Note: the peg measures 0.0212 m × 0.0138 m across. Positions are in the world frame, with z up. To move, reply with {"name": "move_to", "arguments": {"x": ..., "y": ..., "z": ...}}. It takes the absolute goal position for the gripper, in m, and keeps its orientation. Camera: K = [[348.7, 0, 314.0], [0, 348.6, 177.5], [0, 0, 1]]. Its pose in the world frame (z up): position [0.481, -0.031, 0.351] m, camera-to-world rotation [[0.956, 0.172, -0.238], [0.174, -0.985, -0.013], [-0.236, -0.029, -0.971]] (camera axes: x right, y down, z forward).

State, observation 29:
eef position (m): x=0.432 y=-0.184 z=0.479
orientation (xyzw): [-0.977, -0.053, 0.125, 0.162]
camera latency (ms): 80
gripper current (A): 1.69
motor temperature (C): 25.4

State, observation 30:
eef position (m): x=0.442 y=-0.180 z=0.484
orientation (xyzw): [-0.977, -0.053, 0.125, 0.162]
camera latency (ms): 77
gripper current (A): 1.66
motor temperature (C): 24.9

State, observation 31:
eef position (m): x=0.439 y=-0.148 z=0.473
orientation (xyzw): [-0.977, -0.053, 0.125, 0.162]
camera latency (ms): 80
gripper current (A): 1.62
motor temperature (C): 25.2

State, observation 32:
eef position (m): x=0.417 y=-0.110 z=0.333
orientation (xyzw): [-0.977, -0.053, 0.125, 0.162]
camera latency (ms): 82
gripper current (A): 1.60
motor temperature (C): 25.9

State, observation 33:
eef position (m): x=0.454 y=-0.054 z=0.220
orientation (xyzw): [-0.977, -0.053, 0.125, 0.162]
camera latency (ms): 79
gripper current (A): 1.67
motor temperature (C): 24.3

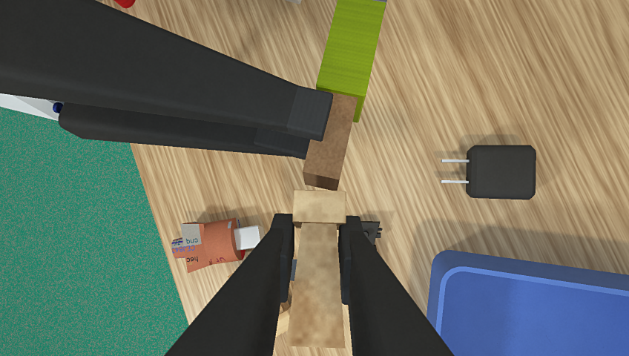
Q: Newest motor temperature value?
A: 24.3 C
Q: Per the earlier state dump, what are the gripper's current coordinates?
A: x=0.454 y=-0.054 z=0.220
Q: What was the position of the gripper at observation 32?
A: x=0.417 y=-0.110 z=0.333
